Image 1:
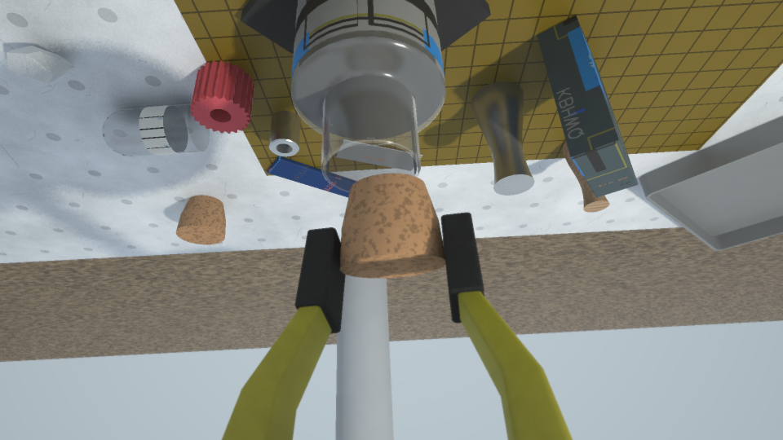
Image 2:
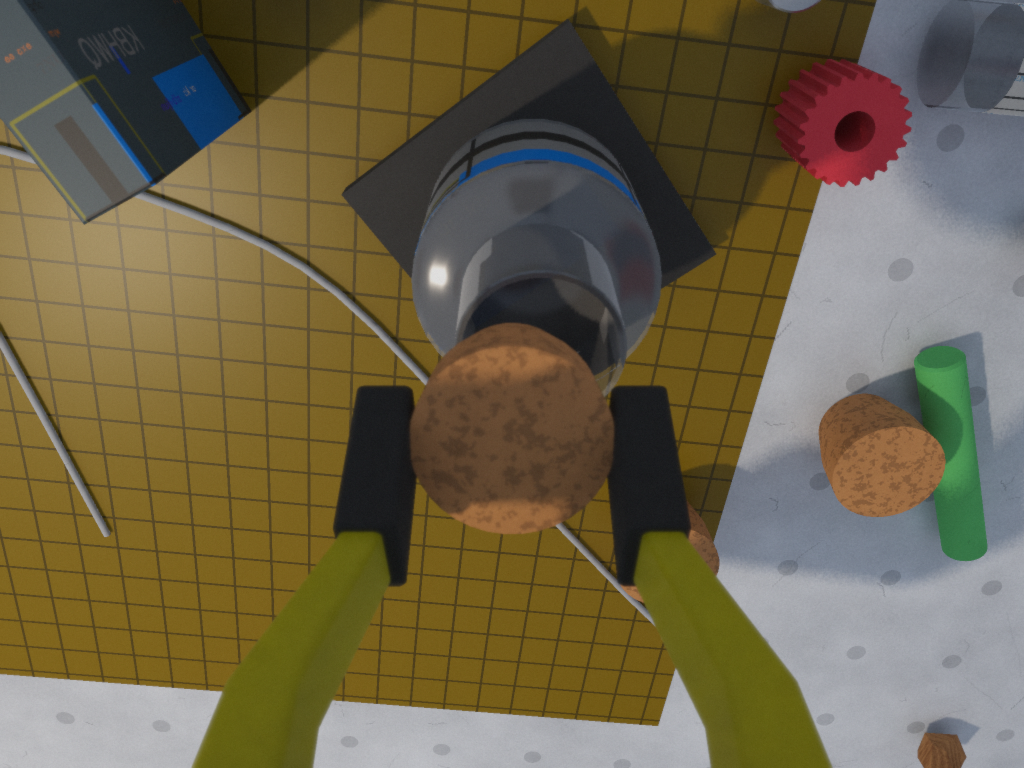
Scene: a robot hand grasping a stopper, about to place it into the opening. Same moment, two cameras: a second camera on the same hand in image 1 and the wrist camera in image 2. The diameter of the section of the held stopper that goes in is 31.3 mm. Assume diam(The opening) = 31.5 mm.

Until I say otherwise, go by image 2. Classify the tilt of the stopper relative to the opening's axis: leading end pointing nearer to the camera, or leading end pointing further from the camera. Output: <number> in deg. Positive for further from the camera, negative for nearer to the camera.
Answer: 8

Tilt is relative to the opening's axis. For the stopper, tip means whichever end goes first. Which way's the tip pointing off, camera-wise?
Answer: Away from the camera.

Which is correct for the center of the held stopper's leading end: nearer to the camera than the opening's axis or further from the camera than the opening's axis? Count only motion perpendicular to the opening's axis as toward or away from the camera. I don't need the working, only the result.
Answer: further

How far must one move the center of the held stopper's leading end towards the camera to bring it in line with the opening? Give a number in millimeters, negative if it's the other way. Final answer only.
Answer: 2
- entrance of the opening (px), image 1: (371, 170)
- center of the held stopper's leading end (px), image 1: (387, 188)
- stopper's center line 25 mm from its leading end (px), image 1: (393, 262)
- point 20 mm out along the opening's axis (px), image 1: (373, 222)
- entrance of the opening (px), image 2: (540, 351)
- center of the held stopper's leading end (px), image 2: (511, 385)
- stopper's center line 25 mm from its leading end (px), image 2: (512, 440)
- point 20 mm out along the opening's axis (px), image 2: (544, 403)
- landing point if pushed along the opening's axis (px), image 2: (511, 362)
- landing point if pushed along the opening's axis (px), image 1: (386, 165)

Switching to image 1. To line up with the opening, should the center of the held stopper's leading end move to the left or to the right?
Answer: left
